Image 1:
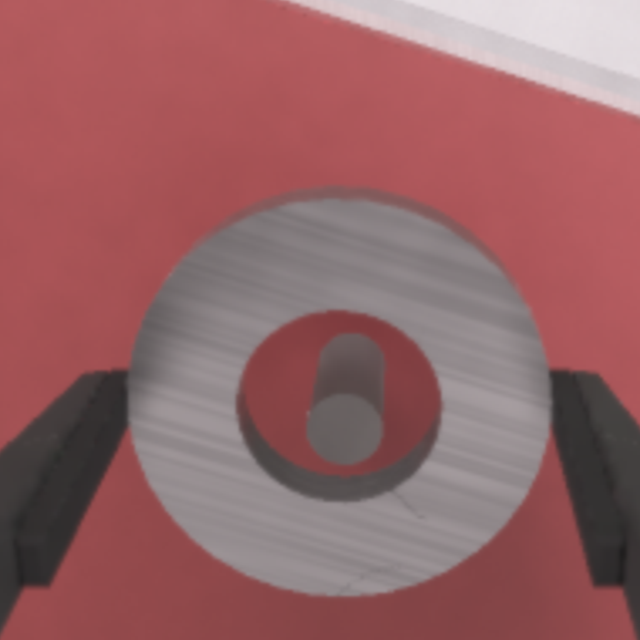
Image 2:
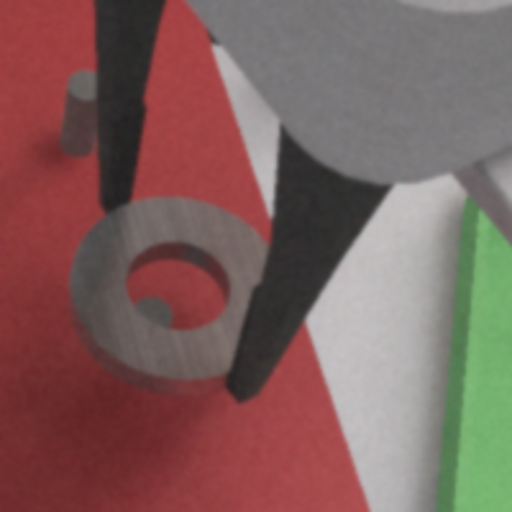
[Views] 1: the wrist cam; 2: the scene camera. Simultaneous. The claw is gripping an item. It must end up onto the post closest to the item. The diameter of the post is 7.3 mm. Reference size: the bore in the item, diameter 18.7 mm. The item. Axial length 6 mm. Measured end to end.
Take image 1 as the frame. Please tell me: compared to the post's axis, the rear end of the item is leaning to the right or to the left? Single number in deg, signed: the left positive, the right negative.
0
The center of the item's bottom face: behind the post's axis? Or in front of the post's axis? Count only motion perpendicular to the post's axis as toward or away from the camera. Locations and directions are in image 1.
in front
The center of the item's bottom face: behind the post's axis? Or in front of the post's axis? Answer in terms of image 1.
in front
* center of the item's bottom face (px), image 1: (342, 385)
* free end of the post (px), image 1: (344, 429)
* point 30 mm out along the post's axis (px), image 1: (327, 578)
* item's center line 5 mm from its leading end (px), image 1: (339, 404)
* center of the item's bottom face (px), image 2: (173, 303)
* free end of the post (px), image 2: (152, 314)
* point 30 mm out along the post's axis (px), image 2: (174, 220)
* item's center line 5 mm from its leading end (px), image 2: (177, 288)
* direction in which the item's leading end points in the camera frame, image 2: [-0.04, 0.56, 0.83]
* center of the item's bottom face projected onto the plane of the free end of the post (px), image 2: (173, 303)
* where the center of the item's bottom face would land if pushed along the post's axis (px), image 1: (342, 385)
